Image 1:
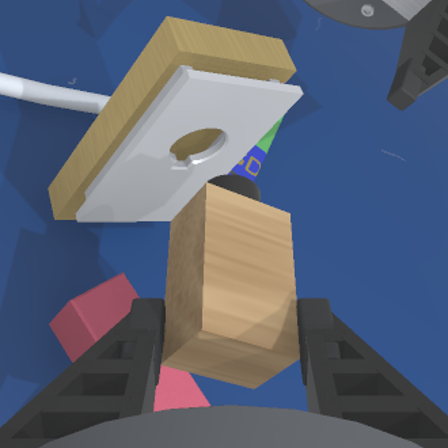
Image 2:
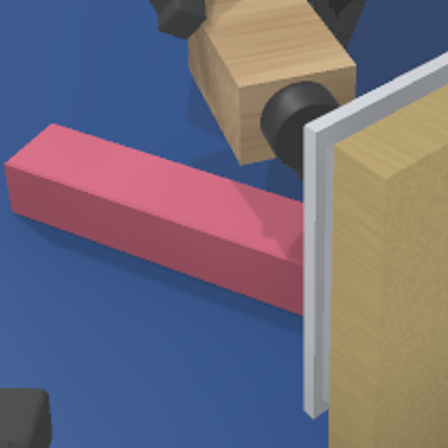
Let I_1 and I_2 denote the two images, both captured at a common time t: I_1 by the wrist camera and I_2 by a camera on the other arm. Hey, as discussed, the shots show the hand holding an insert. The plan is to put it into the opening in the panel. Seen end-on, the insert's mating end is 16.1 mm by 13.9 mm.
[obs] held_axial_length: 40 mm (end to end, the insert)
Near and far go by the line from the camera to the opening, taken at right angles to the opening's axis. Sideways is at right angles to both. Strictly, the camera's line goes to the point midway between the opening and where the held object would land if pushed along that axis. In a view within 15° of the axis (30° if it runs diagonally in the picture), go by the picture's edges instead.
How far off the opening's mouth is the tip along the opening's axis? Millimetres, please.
16.3 mm
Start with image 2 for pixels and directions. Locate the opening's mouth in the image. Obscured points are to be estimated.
(378, 206)
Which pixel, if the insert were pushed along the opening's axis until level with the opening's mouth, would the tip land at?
(380, 182)
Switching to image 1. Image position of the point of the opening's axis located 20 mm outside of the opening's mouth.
(223, 218)
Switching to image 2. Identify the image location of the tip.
(312, 137)
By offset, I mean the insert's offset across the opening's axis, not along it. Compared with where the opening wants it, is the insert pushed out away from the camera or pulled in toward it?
Pulled in
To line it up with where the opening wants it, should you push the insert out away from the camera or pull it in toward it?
Push out
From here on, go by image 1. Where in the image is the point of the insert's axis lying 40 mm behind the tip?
(229, 361)
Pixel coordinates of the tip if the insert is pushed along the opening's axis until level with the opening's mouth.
(209, 135)
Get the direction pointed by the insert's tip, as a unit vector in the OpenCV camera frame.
[0.00, -0.71, 0.71]
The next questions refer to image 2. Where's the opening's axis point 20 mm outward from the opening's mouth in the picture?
(297, 151)
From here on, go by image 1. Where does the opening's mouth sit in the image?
(198, 147)
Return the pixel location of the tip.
(230, 192)
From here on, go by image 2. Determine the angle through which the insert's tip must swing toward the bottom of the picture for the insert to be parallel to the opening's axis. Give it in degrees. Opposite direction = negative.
-15
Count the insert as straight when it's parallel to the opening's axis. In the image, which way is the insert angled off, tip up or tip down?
Tip down
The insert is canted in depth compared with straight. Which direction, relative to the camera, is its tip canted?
Toward the camera
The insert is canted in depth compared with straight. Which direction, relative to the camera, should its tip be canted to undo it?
Away from the camera
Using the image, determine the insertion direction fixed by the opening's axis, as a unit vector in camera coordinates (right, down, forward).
[0.66, 0.40, -0.63]
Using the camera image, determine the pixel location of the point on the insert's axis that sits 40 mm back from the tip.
(240, 25)
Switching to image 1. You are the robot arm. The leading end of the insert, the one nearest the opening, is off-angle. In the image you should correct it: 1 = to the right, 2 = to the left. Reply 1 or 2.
2
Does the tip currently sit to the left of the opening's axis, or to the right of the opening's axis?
Right
